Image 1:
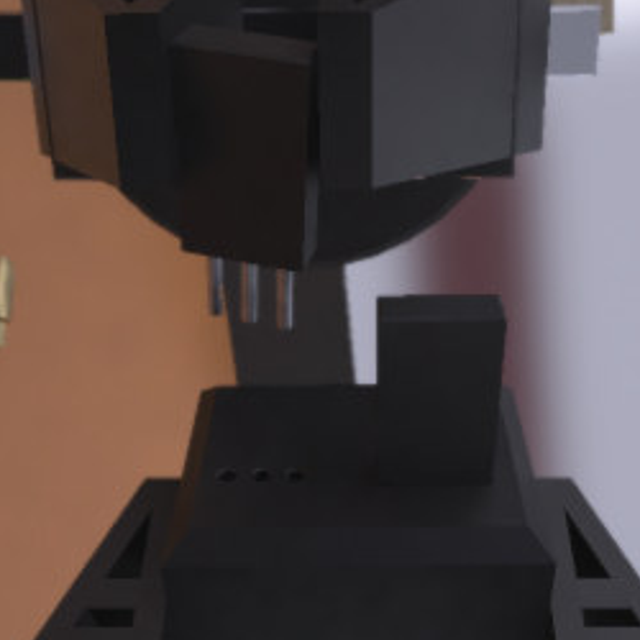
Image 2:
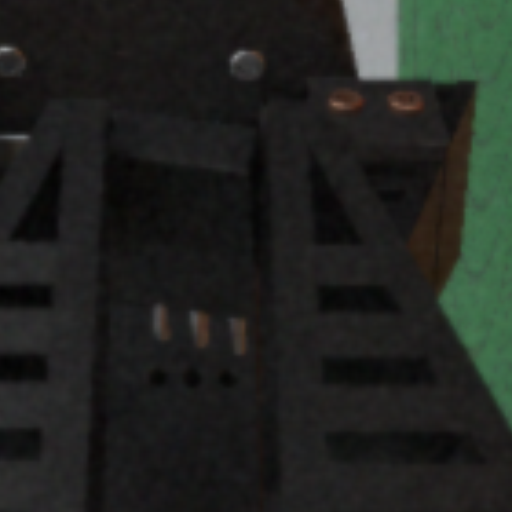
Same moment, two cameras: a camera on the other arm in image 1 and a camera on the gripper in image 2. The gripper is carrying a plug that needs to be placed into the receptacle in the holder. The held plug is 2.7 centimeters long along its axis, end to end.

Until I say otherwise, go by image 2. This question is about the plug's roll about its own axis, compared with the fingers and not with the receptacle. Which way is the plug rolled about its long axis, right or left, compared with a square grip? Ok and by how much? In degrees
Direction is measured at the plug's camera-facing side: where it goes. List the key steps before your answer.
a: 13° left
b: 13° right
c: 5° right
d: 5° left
Across its tip, its midline runs from (156, 333) to (245, 349)
Square in the fingers, that would run from (154, 342) to (246, 339)
So it's rolled about 13° left
Answer: a
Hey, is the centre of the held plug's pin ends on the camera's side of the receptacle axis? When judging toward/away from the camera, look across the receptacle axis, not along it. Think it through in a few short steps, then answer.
Image 2: tip at (200, 341), receptacle at (193, 377)
Image 1: tip at (249, 318), receptacle at (261, 474)
Let g be the gap along the axis, d the offset away from image 2's camera, and s the offset to the right in image 2
s ≈ 0.6 mm
In image 2 it looks 3.1 mm out along the axis: 0.44 g + 0.9 d = 3.1
In image 1 it looks 15.0 mm out along the axis: 0.76 g - 0.64 d + 0.09 s = 15.0
Solving: g = 16.0 mm, d = -4.4 mm
Answer: yes
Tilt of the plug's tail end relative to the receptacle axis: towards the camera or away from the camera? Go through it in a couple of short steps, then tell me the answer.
If it were straight, the plug would be seen about 28° from end-on
It's seen about 33° from end-on
Its tail end leans 33 - 28 = 5° away from the camera, so its tip points towards the camera
Answer: away
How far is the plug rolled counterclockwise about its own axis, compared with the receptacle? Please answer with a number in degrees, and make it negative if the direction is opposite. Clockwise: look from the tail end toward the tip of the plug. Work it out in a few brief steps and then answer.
Across its tip, its midline runs from (156, 333) to (245, 349)
Matched to the receptacle, that would run from (154, 342) to (246, 340)
So it's rolled about 13° clockwise
Answer: -13
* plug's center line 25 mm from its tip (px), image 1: (247, 70)
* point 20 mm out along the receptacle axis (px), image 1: (248, 305)
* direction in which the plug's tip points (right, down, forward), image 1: [-0.06, 0.80, 0.60]
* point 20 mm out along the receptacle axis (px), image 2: (194, 273)
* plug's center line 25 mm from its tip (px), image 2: (183, 158)
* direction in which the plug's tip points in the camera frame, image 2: [0.06, 0.76, 0.64]
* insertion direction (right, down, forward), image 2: [0.00, 0.70, 0.71]
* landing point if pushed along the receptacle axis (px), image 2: (198, 420)
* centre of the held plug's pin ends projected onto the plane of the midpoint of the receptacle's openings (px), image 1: (259, 447)
